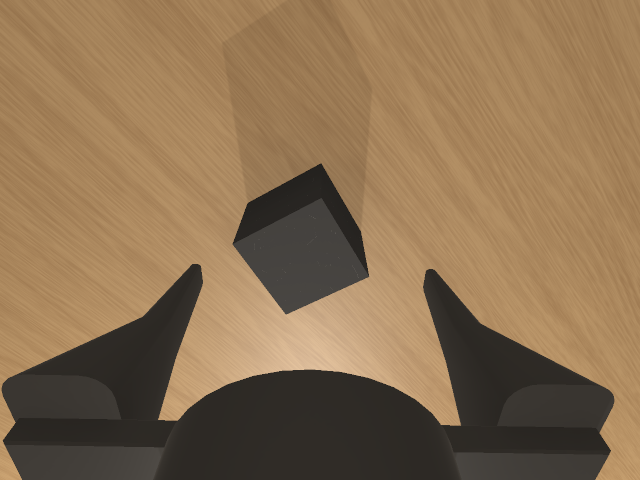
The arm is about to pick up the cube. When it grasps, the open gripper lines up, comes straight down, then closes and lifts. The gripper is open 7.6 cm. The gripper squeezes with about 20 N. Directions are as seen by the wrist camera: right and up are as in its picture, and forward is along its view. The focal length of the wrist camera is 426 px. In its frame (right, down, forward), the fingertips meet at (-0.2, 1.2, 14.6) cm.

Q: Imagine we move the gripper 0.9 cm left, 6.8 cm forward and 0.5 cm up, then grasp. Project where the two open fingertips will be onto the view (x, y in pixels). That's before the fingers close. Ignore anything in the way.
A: (222, 253) and (374, 257)

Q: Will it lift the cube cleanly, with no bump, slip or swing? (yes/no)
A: yes
